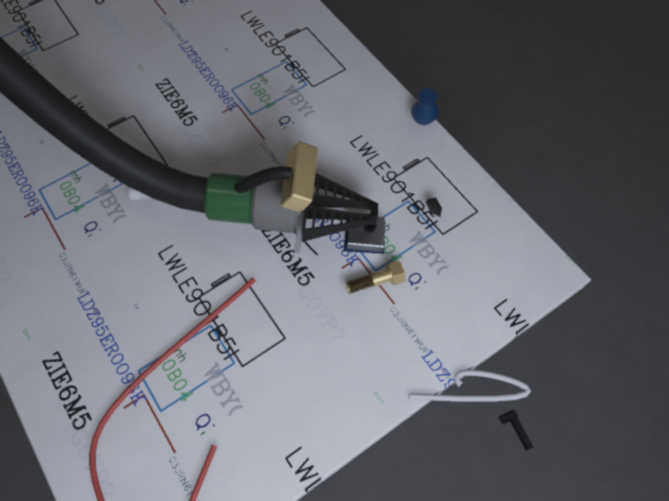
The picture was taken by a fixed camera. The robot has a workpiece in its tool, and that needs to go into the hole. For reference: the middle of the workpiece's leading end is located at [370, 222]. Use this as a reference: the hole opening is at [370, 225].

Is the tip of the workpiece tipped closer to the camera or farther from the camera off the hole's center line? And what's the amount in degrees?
farther, 2°
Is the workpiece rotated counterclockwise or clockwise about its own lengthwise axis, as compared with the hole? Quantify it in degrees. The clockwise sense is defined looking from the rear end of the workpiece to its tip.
Unclear from this view: somewhere between 16° clockwise and 19° counterclockwise. I'd look again from closer, or from another side.
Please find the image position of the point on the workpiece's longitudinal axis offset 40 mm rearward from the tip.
[374, 206]
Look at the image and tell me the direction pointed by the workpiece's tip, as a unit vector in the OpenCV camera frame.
[-0.06, 0.40, 0.91]
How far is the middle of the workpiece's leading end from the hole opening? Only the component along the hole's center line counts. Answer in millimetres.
Unclear at this size: roughly 0 to 70 mm. A closer look would settle it.
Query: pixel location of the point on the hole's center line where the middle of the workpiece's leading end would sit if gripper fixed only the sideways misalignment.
[370, 222]
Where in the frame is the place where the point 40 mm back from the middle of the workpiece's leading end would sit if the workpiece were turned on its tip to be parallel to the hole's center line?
[374, 205]
